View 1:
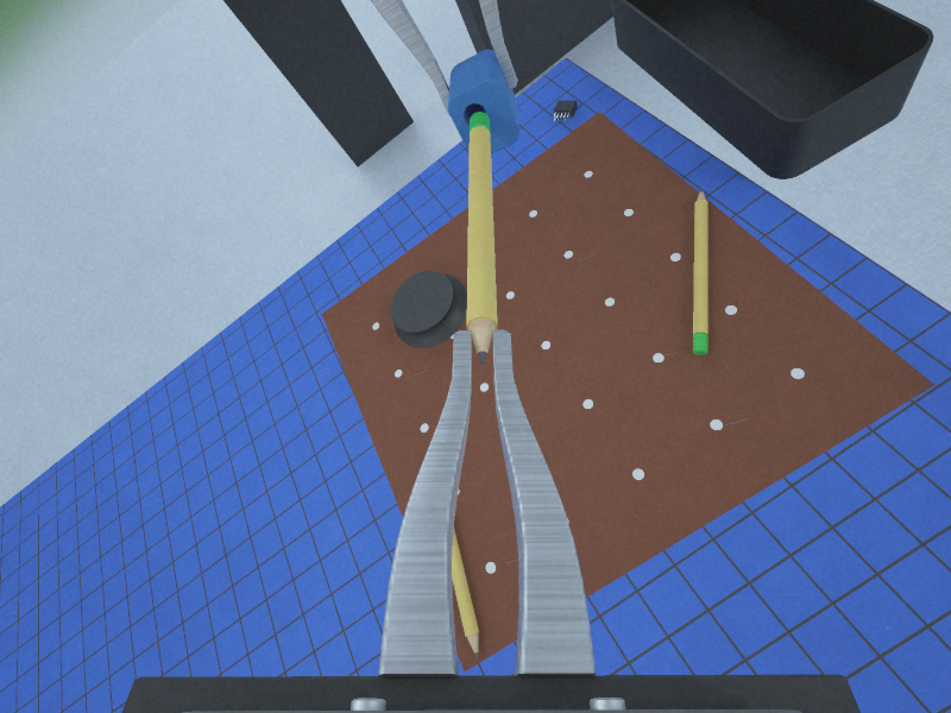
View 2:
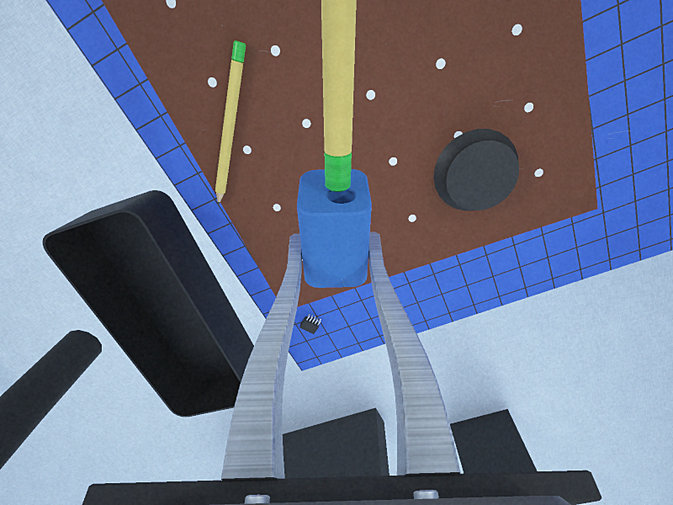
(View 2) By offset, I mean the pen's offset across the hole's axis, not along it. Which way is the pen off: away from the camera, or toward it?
away
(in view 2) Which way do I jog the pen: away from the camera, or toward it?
toward
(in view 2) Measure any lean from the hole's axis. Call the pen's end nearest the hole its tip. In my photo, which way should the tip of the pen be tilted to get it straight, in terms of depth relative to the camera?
Away from the camera
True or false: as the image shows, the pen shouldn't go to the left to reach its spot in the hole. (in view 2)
True
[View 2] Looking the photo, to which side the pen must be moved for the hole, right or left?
Right
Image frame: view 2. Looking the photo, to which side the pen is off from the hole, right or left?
Left
